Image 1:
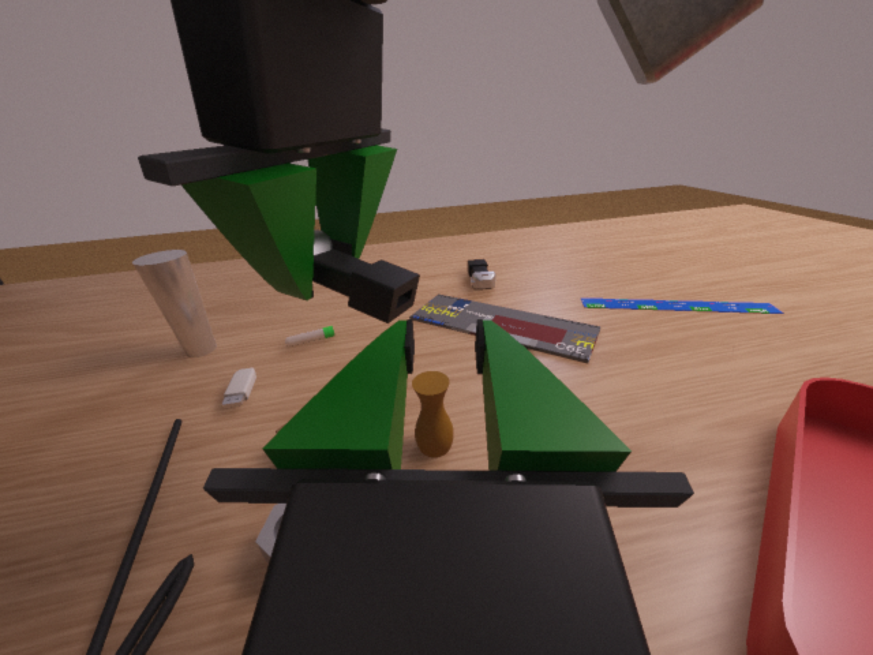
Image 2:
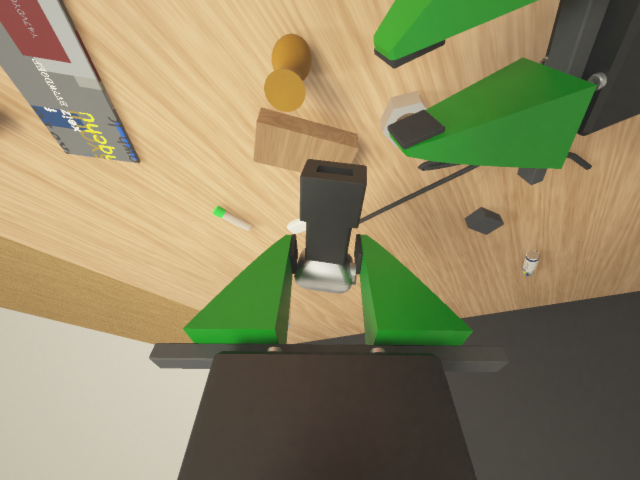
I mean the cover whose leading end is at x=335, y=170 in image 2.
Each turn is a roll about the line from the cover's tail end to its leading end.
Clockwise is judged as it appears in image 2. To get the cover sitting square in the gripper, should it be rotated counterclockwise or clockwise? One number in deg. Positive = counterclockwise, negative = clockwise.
7

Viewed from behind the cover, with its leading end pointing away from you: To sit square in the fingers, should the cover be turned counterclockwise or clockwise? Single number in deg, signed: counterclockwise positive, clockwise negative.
-7

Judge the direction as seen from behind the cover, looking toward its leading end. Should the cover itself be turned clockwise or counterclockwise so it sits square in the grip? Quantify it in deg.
Clockwise, 7 degrees

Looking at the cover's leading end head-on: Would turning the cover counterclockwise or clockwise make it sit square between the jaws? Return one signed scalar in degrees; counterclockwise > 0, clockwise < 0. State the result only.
7
